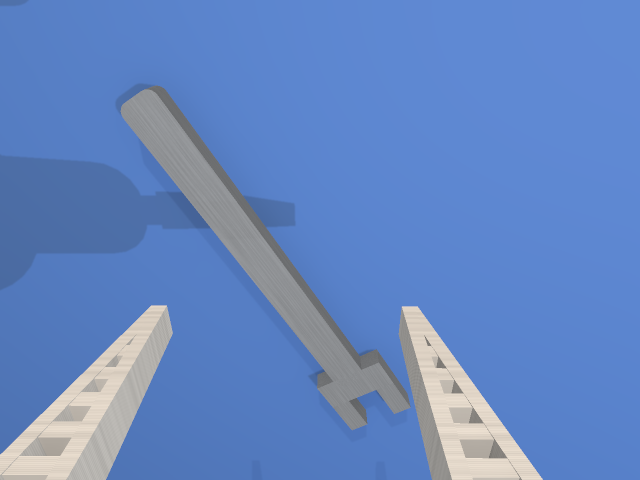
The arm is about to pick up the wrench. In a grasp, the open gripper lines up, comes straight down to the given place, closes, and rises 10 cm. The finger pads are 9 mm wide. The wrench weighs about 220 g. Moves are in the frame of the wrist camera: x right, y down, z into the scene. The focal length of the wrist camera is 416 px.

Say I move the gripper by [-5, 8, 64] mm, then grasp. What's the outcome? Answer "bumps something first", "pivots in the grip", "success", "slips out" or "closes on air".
closes on air
